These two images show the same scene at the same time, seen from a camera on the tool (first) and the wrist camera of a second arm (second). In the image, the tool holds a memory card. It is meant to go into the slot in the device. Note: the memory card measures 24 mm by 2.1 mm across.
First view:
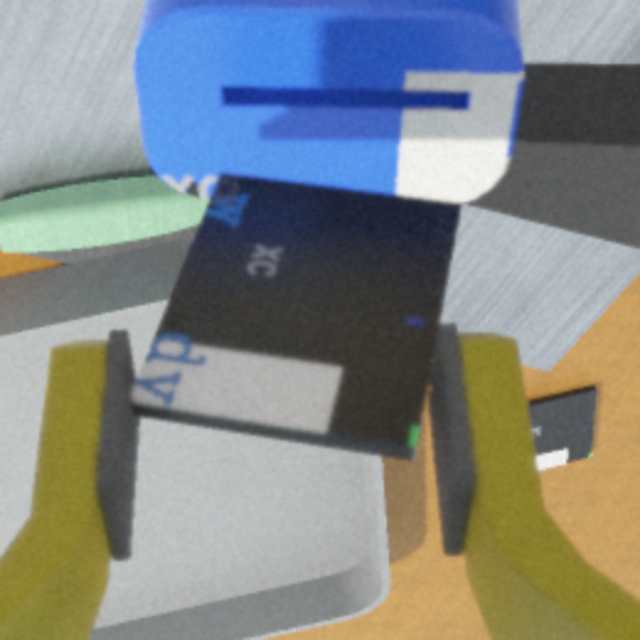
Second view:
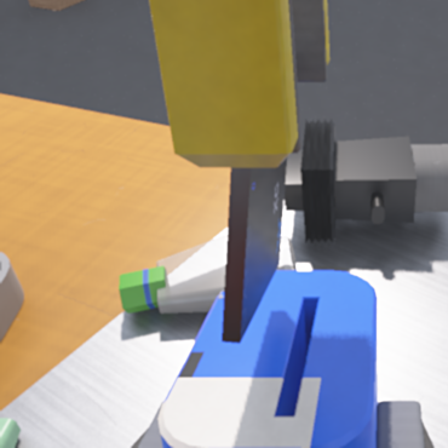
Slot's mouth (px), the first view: [344, 99]
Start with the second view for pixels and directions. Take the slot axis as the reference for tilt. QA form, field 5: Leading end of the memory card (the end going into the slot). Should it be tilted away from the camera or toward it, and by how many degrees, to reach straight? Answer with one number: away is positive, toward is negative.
7°
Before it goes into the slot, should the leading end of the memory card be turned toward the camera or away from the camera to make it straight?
away
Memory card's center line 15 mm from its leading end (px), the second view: [262, 187]
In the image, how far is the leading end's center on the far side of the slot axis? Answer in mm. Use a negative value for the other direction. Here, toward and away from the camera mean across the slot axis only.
1.4
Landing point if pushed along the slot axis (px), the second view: [259, 346]
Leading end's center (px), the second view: [255, 297]
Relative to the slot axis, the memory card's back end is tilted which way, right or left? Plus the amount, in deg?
Right, 8°
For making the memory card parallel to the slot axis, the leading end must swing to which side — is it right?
Yes
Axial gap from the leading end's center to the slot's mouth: 7.7 mm
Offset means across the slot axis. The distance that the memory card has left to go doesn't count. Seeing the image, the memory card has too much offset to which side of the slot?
The left
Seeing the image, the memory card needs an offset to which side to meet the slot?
The right
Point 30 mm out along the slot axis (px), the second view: [286, 135]
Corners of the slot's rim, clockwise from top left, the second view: [303, 297], [318, 297], [294, 415], [273, 415]
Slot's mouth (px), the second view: [299, 347]
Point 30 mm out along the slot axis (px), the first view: [334, 330]
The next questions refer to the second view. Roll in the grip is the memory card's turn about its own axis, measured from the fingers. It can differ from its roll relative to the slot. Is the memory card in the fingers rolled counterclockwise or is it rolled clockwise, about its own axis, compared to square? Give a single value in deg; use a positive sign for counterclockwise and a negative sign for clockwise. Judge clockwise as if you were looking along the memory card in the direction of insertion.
-1
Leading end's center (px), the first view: [339, 194]
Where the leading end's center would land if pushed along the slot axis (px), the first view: [341, 141]
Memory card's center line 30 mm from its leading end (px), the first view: [274, 413]
